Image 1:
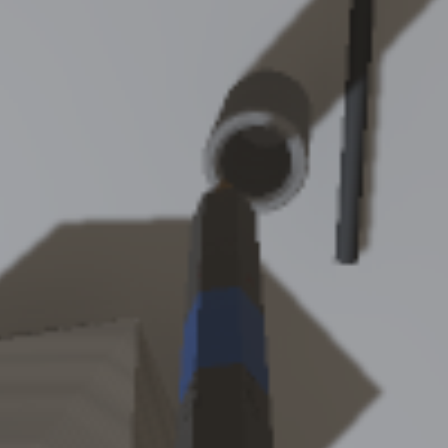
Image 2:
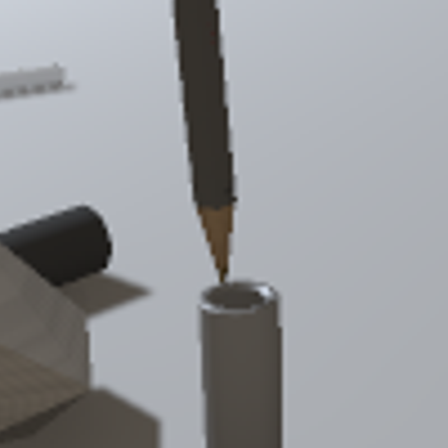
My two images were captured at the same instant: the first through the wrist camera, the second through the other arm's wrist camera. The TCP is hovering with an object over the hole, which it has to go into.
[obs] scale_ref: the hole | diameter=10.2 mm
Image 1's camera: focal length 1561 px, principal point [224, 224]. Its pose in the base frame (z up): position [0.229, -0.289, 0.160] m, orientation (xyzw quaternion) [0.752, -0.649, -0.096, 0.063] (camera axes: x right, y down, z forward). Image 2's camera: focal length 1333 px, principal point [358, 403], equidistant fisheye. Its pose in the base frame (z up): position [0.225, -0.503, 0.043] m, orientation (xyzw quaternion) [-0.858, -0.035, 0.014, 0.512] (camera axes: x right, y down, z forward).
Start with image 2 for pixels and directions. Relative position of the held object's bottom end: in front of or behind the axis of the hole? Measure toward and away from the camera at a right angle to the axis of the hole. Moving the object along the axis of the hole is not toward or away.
Behind

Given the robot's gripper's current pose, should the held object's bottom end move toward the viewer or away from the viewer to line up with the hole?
Toward
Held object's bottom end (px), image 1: [223, 182]
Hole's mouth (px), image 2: [239, 295]
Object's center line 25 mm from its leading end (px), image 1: [223, 234]
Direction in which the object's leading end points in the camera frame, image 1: [0.00, -0.28, 0.96]
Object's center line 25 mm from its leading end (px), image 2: [210, 159]
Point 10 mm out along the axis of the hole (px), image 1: [252, 176]
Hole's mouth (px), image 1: [255, 162]
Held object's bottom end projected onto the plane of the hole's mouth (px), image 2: [224, 286]
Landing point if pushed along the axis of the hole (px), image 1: [224, 182]

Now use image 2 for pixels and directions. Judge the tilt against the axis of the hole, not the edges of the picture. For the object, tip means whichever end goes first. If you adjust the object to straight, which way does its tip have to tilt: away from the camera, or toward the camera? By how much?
Toward the camera, 3 degrees

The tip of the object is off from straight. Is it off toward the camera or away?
away
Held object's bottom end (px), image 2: [224, 285]
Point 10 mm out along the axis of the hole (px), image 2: [238, 244]

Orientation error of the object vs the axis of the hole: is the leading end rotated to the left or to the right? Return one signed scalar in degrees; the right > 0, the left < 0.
4

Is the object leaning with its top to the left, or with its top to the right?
Top to the left
